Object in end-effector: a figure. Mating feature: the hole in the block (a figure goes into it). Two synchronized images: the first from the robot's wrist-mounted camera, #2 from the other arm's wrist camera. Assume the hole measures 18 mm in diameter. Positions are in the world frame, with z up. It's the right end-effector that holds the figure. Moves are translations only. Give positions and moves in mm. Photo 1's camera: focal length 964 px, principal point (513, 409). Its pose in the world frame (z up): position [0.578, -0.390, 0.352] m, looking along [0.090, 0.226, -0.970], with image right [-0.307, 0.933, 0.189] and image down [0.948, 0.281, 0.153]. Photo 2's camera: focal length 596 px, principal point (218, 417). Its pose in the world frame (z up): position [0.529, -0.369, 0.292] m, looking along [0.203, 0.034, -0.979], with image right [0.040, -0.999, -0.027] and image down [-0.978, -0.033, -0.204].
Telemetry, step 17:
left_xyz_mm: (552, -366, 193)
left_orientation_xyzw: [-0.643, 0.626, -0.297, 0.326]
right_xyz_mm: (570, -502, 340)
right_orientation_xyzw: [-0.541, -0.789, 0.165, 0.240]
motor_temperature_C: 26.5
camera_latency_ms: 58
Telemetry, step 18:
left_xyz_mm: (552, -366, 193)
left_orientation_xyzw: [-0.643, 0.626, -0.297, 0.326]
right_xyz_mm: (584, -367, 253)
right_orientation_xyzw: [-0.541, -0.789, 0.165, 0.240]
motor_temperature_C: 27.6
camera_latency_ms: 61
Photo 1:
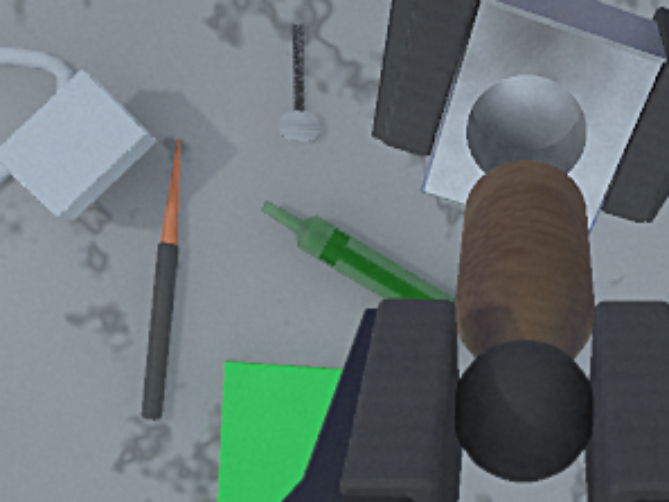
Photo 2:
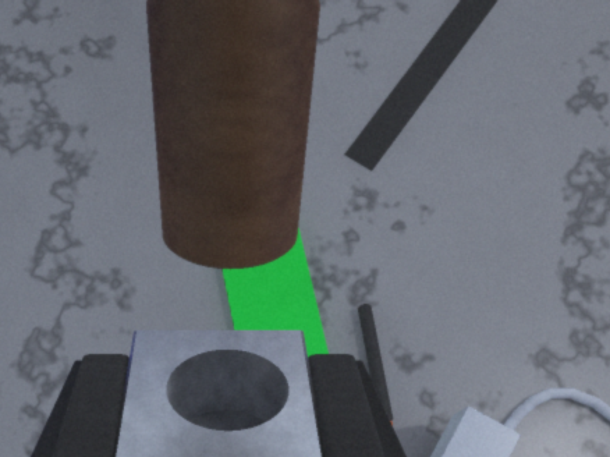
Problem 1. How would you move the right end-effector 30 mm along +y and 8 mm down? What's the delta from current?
(0, 30, -8)

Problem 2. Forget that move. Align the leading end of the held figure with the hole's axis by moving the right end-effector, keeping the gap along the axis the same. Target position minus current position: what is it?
(0, 0, 0)
